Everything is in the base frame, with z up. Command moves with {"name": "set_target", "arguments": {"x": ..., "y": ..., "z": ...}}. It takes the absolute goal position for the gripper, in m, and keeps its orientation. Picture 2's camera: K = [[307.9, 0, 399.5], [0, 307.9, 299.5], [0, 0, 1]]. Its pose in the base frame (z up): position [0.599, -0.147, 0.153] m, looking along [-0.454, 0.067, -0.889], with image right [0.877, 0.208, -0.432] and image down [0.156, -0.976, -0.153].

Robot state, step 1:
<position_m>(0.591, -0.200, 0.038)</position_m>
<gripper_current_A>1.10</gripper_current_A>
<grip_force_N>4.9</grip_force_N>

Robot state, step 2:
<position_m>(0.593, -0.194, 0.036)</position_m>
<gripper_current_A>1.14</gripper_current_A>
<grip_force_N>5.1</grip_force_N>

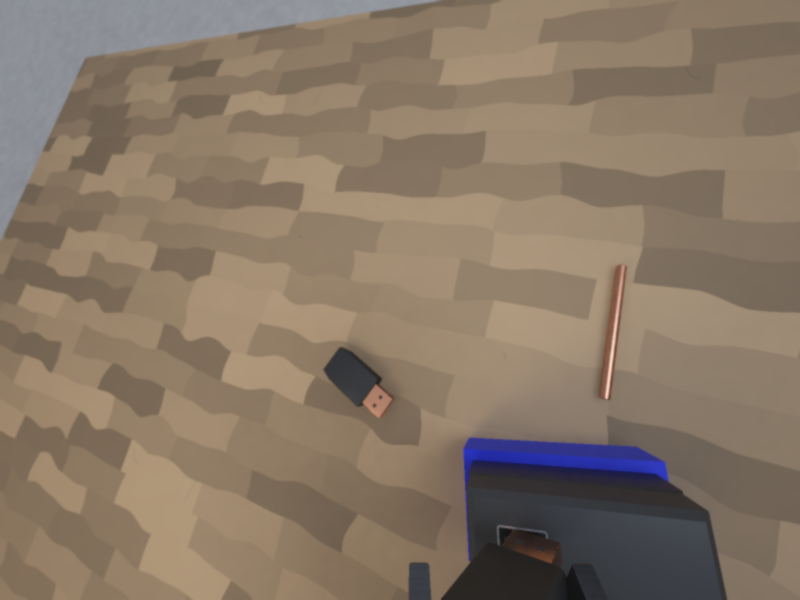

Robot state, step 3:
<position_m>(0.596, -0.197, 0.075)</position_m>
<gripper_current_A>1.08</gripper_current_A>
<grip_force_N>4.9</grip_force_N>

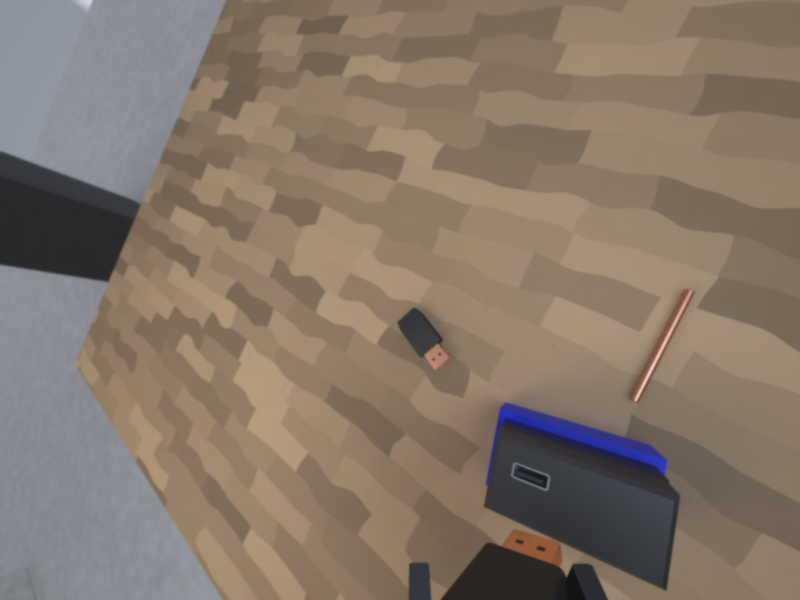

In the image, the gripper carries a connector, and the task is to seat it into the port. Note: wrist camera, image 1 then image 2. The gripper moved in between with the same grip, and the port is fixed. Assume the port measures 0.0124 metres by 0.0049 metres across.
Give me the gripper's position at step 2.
(0.593, -0.194, 0.036)
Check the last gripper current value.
1.08 A
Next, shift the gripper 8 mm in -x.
{"name": "set_target", "arguments": {"x": 0.588, "y": -0.197, "z": 0.075}}
